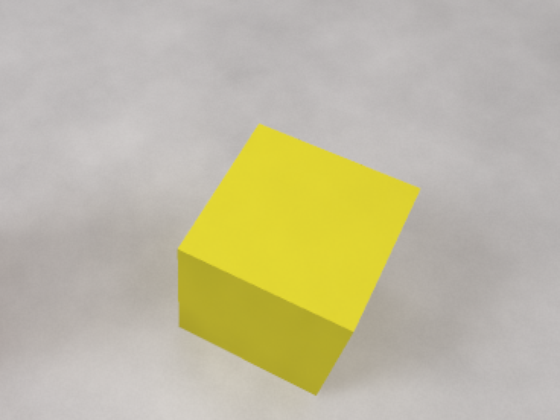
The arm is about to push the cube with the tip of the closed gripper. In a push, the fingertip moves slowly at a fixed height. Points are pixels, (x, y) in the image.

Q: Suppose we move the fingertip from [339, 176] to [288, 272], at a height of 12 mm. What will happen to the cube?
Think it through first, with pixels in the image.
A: In the image, it goes mostly down.
The center of mass is at [288, 264]. Projected to the push's height, it's at [282, 285].
The push's line passes through the center of mass.
Pushing down, through the center of mass, slides it with almost no turn.
Answer: It slides along with almost no turn.
